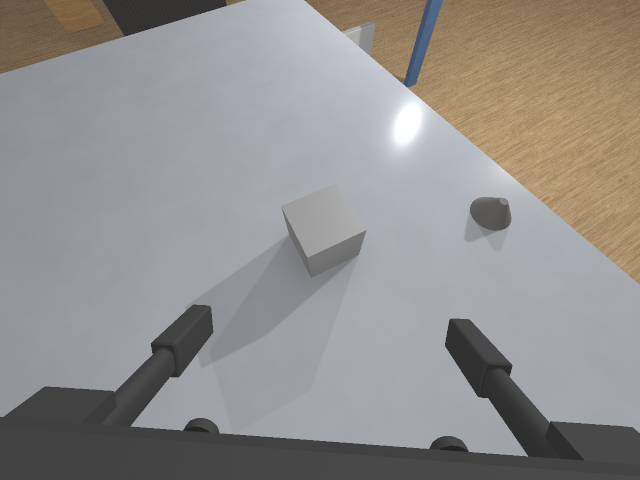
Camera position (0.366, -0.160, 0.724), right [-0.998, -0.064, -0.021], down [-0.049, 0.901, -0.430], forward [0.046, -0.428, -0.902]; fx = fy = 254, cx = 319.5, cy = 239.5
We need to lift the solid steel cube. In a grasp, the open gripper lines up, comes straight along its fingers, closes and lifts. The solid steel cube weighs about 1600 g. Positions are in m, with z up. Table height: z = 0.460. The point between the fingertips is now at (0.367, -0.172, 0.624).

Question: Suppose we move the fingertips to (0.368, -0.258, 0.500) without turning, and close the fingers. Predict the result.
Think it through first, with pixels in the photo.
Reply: Open fingertips: (284, 246) and (376, 250)
Their height above the table: 0.040 m
Way in: clear.
The fingers overlap it by 0.026 m from their tips.
They meet a corner or a slope.
That's too steep for friction to hold.
Answer: It slips out as the fingers close.

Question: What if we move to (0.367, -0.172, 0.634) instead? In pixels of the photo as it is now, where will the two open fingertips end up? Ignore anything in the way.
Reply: (201, 315) and (459, 329)

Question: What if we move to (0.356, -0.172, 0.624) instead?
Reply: (240, 321) and (476, 334)

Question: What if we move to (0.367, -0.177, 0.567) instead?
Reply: (253, 324) and (402, 332)

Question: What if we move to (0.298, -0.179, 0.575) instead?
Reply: (371, 327) and (534, 336)
